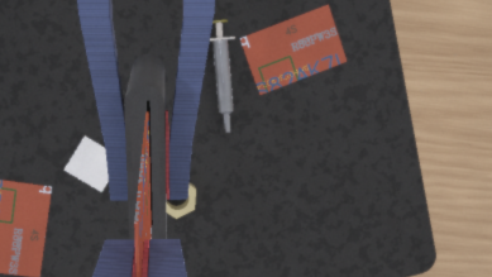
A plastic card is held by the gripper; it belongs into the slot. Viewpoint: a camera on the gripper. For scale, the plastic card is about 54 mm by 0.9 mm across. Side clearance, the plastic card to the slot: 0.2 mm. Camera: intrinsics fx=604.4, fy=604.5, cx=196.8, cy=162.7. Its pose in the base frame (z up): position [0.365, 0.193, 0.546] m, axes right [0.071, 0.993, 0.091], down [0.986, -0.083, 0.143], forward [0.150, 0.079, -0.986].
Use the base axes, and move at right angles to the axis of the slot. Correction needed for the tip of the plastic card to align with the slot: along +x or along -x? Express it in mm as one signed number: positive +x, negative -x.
0

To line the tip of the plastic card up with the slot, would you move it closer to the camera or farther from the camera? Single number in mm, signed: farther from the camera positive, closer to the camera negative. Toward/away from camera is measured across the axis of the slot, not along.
0

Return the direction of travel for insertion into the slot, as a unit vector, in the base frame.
[-0.24, 0.06, -0.97]

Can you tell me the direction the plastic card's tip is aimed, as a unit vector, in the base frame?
[-0.24, 0.06, -0.97]

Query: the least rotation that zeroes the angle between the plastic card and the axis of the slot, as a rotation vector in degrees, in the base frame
[0, 0, 0]
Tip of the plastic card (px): (148, 179)
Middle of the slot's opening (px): (149, 165)
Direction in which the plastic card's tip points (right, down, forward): [-0.05, -0.38, 0.92]
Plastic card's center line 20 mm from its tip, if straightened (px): (147, 202)
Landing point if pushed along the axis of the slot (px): (149, 165)
